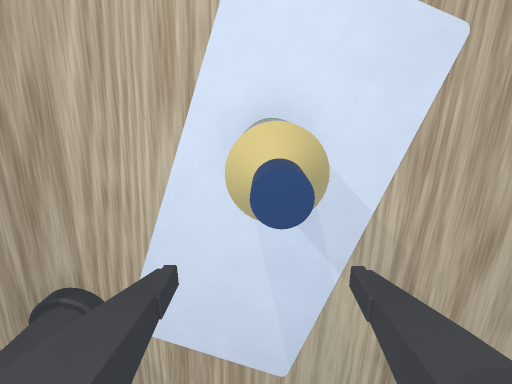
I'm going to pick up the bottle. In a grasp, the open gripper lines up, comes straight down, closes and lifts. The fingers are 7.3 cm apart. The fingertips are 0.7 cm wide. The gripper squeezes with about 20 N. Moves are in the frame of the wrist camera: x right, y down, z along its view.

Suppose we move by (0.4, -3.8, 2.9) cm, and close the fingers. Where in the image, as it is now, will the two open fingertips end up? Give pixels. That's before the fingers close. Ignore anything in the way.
(200, 187) and (337, 186)

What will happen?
It's held firmly, and lifts cleanly.

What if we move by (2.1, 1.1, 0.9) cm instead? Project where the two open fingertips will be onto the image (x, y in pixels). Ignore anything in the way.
(228, 293) and (388, 294)

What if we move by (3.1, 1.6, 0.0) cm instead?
(250, 313) and (422, 315)

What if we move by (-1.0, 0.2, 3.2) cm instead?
(177, 260) and (311, 260)
